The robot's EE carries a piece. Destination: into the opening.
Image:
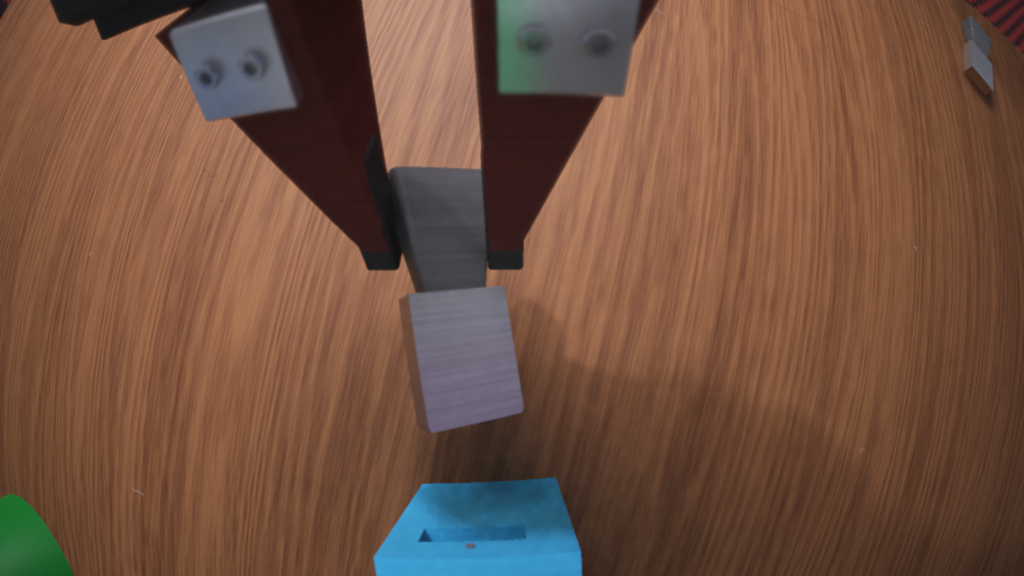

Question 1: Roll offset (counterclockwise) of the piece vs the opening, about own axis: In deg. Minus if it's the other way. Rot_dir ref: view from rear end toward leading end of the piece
30

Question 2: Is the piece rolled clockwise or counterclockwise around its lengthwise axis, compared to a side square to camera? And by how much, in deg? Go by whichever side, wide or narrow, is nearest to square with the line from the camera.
Counterclockwise, 23°

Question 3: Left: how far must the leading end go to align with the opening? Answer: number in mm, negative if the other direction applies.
1.9

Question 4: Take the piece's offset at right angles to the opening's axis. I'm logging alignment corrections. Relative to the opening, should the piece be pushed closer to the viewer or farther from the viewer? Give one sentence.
It should be pushed closer to the viewer.

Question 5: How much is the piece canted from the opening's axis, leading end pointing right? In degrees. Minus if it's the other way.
5

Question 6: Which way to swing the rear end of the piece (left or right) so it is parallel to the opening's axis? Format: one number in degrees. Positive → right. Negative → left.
5

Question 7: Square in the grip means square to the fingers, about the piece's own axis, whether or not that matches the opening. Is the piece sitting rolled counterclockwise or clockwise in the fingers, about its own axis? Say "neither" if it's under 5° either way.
Counterclockwise

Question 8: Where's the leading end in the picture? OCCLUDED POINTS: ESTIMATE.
(472, 421)

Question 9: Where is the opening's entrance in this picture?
(472, 534)

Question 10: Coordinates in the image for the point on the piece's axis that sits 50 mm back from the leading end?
(440, 207)

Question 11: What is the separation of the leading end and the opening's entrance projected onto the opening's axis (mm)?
25.7 mm

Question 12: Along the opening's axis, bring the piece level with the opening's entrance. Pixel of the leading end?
(480, 526)

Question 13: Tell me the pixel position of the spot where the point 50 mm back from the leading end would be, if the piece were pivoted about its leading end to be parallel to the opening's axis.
(459, 205)
